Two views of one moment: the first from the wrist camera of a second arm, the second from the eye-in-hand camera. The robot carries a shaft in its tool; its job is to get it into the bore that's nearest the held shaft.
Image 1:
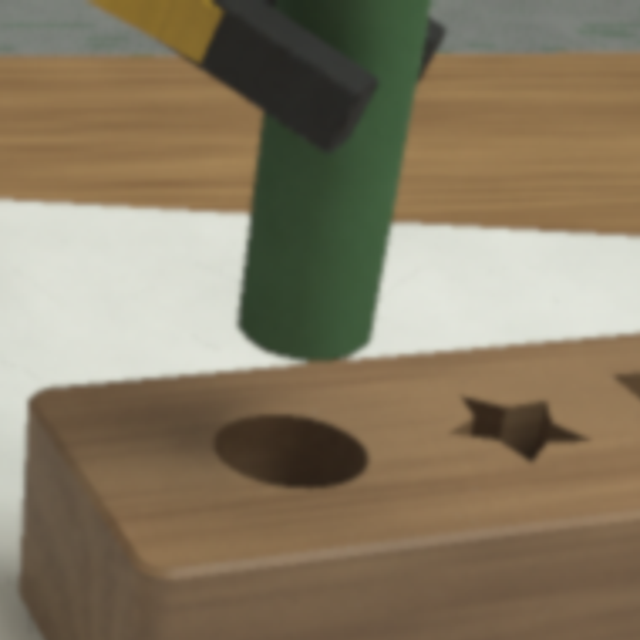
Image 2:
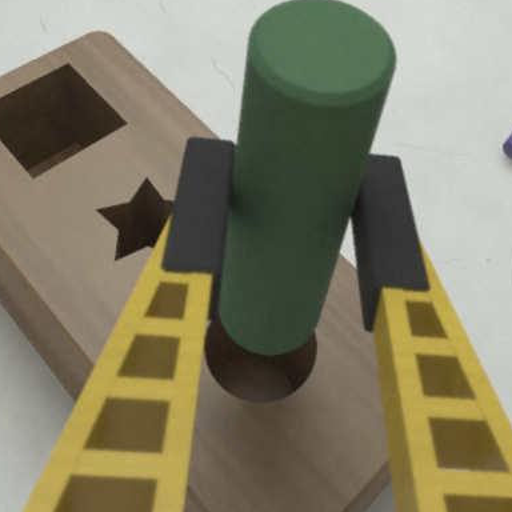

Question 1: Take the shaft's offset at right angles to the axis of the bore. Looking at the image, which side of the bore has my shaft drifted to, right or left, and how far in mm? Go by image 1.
Left, 0.8 mm

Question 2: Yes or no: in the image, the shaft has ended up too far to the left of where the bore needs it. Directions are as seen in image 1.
Yes

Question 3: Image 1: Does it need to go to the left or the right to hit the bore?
right
